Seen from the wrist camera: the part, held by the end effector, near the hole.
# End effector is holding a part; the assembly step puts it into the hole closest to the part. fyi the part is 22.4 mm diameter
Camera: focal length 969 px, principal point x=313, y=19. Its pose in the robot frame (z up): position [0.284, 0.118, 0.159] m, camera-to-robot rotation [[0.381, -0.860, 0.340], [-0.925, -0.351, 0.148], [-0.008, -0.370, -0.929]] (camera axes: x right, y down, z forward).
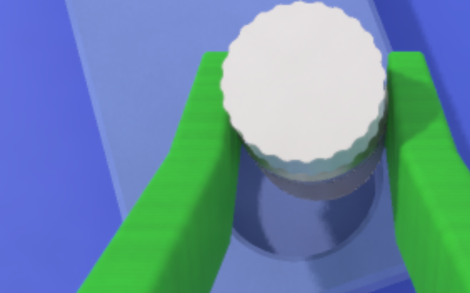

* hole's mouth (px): x=295, y=172
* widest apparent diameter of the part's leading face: 109 px
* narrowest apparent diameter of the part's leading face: 107 px
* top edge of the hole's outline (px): x=296, y=94
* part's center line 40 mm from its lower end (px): x=303, y=80
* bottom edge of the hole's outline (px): x=295, y=255
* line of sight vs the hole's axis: 13°
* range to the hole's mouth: 16.6 cm
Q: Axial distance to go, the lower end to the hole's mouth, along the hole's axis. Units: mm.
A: Unclear when looking along the axis: roughly 0 to 12 mm. A look from the side would help.
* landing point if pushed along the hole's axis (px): x=319, y=140
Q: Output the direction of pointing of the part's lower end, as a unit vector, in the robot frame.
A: [0.10, -0.01, -1.00]
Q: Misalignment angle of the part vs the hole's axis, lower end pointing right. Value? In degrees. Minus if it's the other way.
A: 3
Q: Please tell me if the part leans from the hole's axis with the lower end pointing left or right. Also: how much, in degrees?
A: right, 3°
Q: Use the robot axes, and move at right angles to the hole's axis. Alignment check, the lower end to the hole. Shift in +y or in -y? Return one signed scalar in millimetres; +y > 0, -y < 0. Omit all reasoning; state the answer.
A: 1.5
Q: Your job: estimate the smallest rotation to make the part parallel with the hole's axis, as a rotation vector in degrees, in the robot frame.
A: [1, 6, 0]
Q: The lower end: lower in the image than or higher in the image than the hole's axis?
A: higher
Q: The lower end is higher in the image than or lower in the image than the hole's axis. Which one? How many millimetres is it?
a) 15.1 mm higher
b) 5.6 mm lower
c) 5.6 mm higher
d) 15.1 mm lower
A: c
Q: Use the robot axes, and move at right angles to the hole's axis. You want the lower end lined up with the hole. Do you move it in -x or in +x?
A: -x
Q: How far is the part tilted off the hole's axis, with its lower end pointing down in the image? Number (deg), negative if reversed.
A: -5
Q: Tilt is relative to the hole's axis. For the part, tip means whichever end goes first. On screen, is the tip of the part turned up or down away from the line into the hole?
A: up
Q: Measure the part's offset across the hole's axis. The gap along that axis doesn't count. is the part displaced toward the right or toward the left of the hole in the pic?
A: toward the right
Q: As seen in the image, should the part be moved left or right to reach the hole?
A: Left
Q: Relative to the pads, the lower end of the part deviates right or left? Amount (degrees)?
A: right, 3°
